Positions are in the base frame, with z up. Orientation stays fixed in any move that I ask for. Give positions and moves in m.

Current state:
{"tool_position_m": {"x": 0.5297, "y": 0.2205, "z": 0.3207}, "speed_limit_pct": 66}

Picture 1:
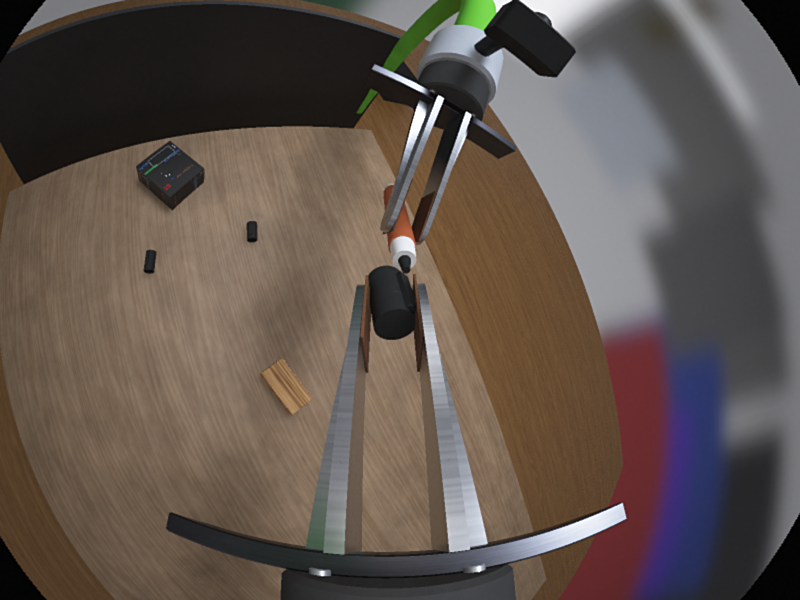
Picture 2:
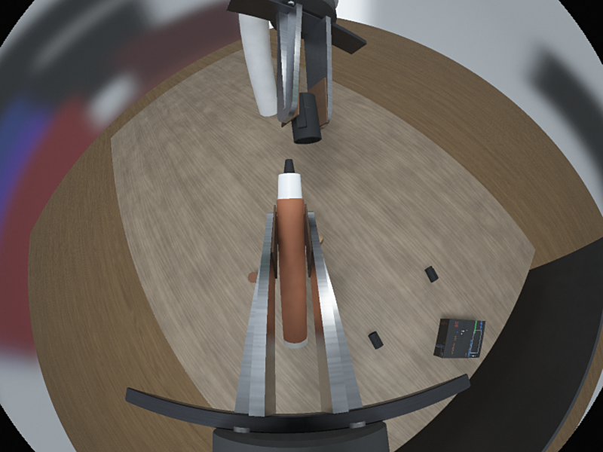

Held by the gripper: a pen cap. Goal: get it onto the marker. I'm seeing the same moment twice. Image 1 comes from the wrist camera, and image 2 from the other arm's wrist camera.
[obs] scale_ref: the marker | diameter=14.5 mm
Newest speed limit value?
66%

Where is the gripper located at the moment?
{"x": 0.5297, "y": 0.2205, "z": 0.3207}
